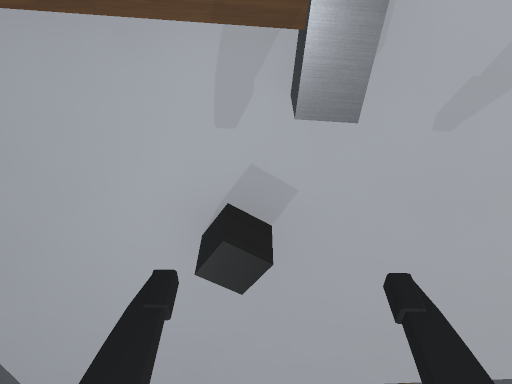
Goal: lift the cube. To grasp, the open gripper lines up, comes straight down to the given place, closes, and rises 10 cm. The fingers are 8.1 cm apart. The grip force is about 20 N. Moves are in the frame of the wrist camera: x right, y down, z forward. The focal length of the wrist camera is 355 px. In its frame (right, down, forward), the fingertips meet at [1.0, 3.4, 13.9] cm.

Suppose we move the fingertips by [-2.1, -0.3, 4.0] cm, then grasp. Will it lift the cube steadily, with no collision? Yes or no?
Yes
